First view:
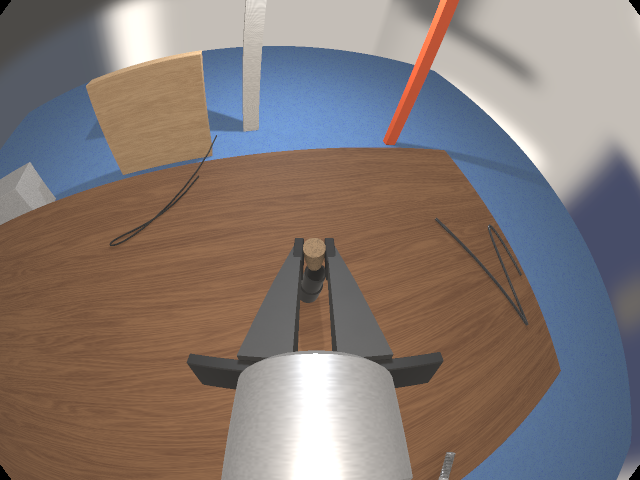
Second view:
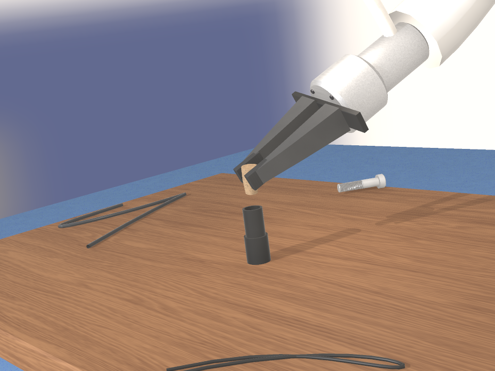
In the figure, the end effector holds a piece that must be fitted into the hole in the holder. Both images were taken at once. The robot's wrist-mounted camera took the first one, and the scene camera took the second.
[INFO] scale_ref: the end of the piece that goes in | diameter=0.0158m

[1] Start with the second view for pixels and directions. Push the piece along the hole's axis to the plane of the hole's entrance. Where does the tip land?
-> (253, 208)

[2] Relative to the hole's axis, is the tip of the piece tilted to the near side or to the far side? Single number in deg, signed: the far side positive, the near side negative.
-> 8

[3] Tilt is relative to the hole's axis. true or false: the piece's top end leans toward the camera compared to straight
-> true

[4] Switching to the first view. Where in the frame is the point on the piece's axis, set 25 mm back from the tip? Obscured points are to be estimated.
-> (314, 248)

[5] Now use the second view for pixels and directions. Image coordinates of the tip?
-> (251, 192)

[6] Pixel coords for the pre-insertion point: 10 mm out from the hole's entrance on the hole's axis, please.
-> (251, 198)

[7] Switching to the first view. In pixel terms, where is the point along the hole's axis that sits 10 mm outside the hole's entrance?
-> (317, 267)

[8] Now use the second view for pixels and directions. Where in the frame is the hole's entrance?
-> (252, 207)

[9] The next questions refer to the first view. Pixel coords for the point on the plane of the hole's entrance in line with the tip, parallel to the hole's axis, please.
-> (311, 271)

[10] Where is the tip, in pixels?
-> (314, 264)

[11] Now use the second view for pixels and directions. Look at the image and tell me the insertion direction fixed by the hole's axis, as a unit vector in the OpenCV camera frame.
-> [0.12, 0.97, 0.21]

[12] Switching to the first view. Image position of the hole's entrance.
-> (315, 272)

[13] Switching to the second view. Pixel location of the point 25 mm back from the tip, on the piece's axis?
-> (249, 168)

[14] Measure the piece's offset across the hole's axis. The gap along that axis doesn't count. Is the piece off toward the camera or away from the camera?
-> toward the camera

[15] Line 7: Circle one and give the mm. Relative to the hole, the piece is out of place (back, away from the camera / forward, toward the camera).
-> Forward, toward the camera, 3.5 mm
